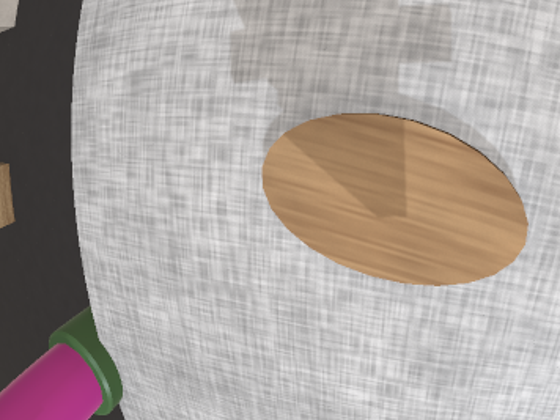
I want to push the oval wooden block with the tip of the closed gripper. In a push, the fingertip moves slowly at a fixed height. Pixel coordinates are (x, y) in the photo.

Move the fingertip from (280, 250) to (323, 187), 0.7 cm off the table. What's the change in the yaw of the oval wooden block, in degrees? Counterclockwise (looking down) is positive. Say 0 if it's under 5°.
-21
